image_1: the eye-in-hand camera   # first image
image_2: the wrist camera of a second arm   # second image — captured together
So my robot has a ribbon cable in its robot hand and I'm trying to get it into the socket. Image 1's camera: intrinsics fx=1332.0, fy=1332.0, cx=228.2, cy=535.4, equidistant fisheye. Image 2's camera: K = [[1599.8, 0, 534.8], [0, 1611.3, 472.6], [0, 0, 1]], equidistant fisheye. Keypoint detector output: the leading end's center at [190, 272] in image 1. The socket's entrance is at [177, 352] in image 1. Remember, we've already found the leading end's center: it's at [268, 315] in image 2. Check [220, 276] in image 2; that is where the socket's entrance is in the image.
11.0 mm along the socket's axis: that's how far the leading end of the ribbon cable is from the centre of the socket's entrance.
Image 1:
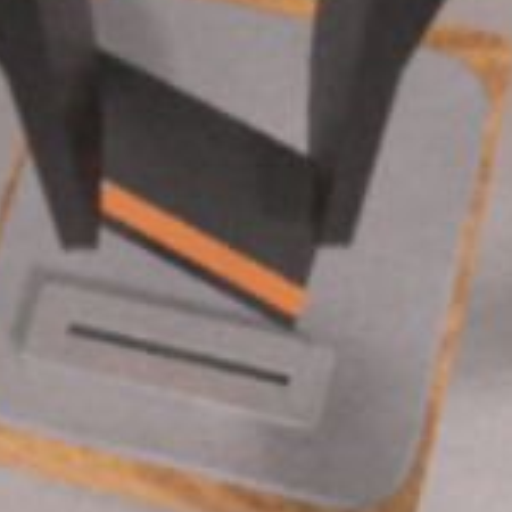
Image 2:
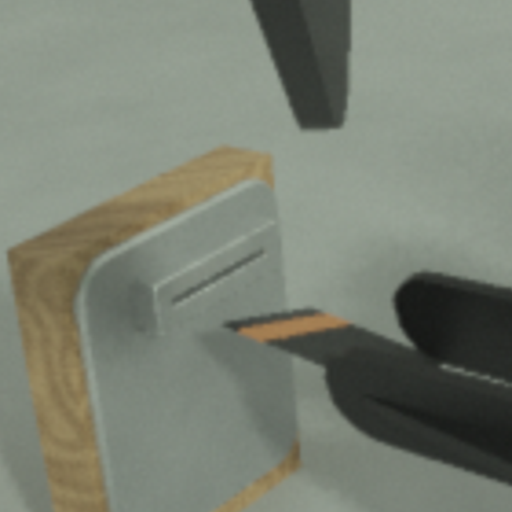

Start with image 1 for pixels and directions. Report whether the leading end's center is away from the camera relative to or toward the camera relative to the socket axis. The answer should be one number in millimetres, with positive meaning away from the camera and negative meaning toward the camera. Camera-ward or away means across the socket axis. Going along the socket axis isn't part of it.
+5.1

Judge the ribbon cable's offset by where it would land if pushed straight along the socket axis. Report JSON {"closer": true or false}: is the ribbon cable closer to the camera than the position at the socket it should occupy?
{"closer": false}

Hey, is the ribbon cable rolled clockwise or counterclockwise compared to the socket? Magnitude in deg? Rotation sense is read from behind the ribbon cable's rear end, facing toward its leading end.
Clockwise, 16.1°

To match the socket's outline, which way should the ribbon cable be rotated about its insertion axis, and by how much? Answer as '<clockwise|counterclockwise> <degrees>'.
counterclockwise 16.1

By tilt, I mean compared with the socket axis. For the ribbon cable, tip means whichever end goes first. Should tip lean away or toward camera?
away

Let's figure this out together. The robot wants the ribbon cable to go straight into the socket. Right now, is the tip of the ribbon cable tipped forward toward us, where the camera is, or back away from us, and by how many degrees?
Forward toward us, 4.0 degrees.

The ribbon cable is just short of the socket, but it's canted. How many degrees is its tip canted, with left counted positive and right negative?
+4.1°

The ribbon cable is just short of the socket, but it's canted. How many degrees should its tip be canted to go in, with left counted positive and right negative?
-4.1°

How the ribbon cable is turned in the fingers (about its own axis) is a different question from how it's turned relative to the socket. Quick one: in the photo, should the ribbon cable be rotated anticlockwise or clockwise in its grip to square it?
It should be rotated anticlockwise in its grip.

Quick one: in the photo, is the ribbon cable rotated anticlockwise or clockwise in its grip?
It's rotated clockwise in its grip.

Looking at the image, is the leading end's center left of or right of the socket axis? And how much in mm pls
Right, 2.0 mm

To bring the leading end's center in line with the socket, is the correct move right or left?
Left
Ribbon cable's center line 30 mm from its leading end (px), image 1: [208, 119]
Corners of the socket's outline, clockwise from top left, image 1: [69, 320], [290, 373], [287, 385], [65, 331]
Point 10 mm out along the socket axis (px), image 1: [174, 322]
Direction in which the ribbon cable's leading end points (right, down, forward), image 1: [-0.08, 0.26, 0.96]
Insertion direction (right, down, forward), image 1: [-0.01, 0.18, 0.98]
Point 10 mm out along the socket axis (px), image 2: [262, 286]
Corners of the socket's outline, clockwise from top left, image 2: [173, 299], [264, 248], [265, 255], [174, 306]
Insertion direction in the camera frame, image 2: [-0.86, -0.25, 0.45]
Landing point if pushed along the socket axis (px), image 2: [222, 304]
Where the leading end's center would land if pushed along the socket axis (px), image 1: [192, 308]
